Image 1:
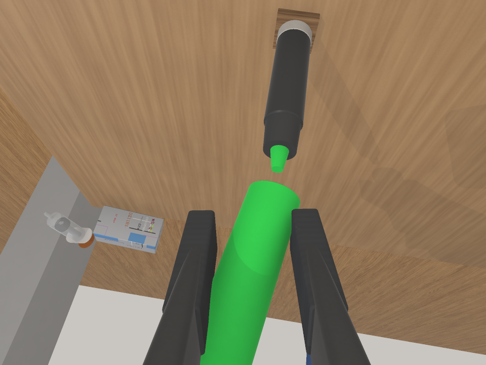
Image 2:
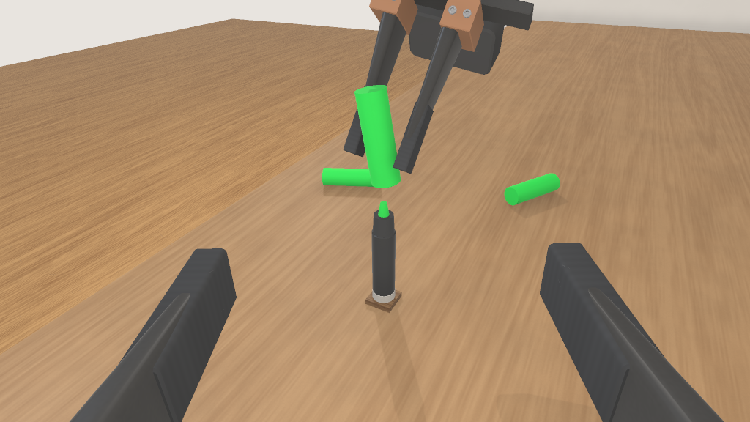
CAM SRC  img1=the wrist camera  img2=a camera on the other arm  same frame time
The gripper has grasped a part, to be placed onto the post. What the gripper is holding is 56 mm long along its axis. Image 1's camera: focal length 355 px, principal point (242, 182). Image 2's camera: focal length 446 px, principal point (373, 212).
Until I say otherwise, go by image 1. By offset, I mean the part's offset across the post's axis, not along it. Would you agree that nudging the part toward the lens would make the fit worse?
Yes
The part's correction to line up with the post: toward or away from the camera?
Away
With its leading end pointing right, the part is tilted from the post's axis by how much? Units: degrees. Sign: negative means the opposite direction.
10
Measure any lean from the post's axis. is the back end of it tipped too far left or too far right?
left
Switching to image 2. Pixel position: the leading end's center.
(386, 182)
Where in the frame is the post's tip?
(383, 202)
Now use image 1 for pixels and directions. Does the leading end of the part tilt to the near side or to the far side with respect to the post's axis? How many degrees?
0°
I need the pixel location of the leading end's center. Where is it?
(274, 195)
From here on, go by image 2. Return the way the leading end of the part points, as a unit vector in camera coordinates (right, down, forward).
[0.17, 0.88, 0.45]
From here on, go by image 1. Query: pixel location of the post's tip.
(277, 169)
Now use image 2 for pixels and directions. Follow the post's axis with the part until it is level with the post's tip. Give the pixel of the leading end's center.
(386, 200)
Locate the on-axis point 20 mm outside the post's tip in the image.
(383, 173)
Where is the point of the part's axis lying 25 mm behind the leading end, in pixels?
(379, 142)
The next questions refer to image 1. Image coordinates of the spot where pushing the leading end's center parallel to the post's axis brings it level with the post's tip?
(278, 164)
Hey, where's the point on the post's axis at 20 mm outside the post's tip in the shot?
(270, 219)
